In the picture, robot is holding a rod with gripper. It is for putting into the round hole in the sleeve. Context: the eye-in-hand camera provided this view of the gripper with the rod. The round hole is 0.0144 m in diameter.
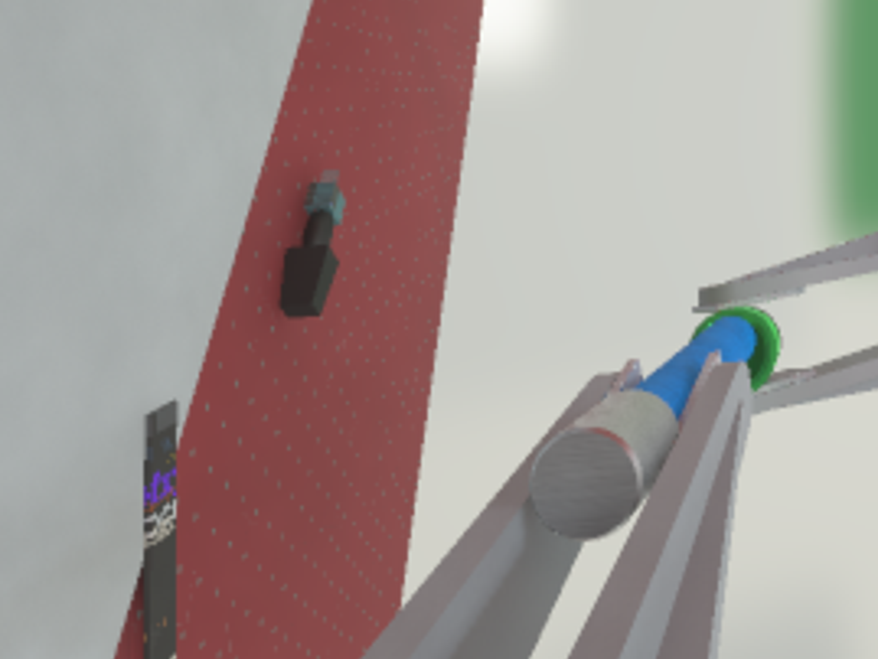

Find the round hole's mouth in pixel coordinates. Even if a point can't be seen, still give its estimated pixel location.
[732, 353]
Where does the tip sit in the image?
[730, 340]
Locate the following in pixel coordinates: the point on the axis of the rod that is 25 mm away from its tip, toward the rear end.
[698, 372]
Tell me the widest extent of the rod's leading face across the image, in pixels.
50
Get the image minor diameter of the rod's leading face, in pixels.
49
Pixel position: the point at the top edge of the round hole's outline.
[734, 320]
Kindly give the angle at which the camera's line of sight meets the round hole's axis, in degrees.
7
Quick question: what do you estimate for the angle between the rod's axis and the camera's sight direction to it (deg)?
19
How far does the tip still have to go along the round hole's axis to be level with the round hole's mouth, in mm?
Unclear from nearly end-on: probably 0 to 17 mm. A side view would help.
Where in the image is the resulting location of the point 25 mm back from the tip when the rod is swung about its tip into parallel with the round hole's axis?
[717, 349]
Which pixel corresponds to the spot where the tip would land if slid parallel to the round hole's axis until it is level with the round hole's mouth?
[731, 340]
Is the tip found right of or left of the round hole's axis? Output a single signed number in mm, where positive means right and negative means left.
-0.3
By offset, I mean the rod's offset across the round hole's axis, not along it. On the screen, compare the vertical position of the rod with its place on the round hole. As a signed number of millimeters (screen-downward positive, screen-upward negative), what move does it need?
+2.9 mm
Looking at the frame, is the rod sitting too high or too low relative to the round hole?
Too high
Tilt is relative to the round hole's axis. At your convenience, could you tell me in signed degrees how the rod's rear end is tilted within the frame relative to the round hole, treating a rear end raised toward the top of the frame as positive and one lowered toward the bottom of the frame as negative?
-10°
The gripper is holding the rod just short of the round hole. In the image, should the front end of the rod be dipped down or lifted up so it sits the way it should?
down
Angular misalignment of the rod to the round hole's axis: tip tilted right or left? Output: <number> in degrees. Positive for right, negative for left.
8
